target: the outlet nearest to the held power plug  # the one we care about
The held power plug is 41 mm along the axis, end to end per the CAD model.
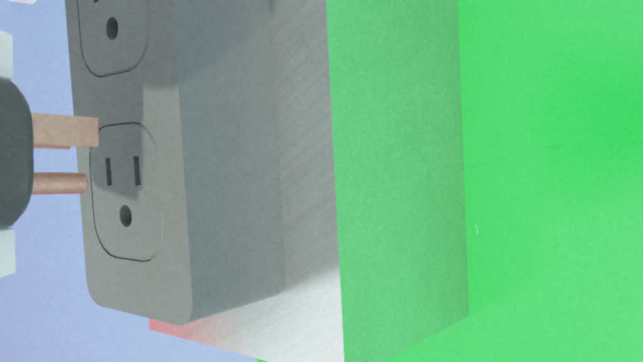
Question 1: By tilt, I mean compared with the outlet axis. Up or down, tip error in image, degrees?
Down 4°
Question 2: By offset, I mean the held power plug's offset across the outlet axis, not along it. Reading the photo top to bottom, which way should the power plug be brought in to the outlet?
Toward the bottom
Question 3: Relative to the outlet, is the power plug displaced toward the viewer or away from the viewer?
Toward the viewer
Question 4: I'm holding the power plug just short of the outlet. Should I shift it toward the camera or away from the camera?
I should shift it away from the camera.
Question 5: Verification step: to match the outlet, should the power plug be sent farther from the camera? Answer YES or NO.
YES
